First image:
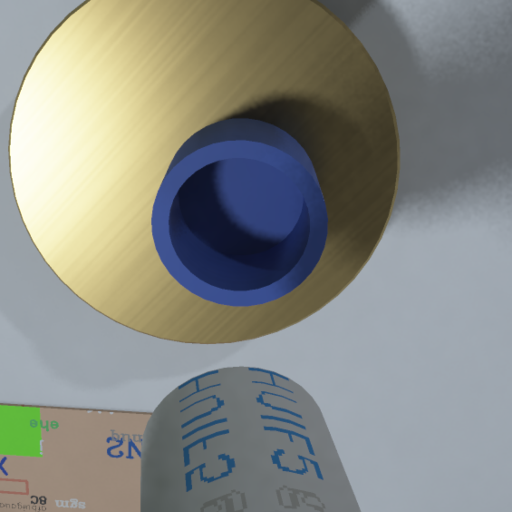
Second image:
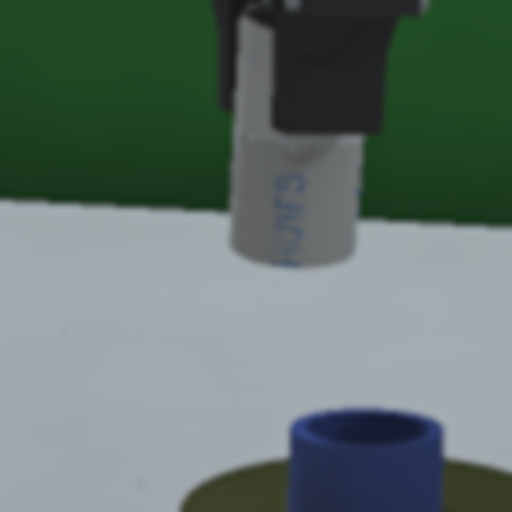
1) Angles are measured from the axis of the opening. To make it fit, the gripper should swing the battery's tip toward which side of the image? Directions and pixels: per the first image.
Right

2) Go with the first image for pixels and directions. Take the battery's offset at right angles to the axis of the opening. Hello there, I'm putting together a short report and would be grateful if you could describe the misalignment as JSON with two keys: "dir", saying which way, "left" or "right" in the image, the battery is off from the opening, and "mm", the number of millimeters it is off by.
{"dir": "right", "mm": 1.1}

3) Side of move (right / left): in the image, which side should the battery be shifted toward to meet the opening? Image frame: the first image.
Left

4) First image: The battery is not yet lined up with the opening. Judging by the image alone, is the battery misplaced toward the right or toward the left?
Toward the right

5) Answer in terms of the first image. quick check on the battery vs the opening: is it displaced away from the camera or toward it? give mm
away from the camera, 17.8 mm

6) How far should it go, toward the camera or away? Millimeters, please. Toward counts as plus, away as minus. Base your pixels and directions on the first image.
+17.8 mm
